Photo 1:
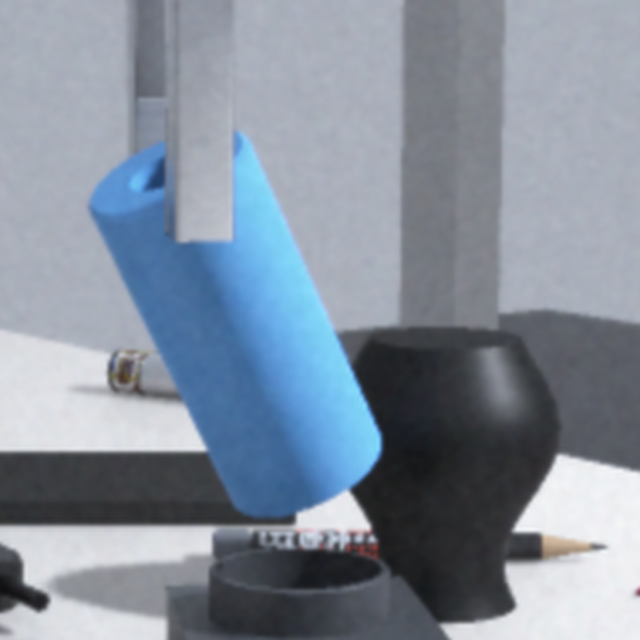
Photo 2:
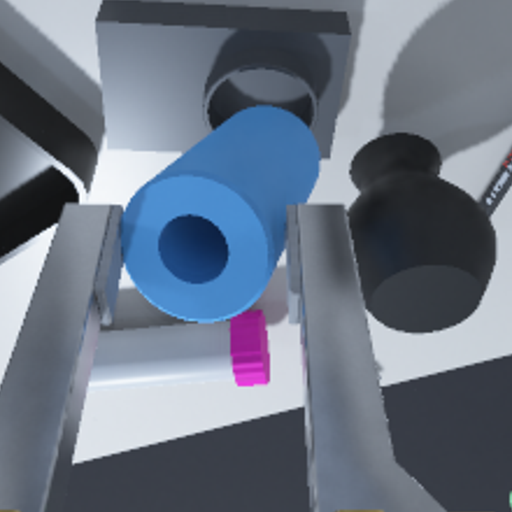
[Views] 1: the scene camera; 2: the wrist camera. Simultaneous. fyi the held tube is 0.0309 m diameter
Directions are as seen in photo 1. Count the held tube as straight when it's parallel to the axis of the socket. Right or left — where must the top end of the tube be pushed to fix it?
It must be pushed to the right.
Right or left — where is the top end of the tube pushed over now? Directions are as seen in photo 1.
It is pushed over to the left.
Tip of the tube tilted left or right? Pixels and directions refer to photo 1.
Right
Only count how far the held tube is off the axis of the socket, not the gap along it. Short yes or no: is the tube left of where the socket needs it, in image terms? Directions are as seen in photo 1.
No
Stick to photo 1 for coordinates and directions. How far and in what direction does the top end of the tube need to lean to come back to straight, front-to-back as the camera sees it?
19° away from the camera
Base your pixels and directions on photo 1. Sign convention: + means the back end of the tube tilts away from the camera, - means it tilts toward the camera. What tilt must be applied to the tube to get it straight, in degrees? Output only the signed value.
+19
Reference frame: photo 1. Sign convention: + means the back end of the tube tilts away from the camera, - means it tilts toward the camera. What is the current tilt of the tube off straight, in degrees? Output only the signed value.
-19
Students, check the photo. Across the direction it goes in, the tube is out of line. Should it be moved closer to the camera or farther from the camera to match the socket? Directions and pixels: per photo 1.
Closer
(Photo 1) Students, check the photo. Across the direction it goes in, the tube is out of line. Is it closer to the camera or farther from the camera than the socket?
Farther
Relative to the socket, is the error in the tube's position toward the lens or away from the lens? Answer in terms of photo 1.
Away from the lens
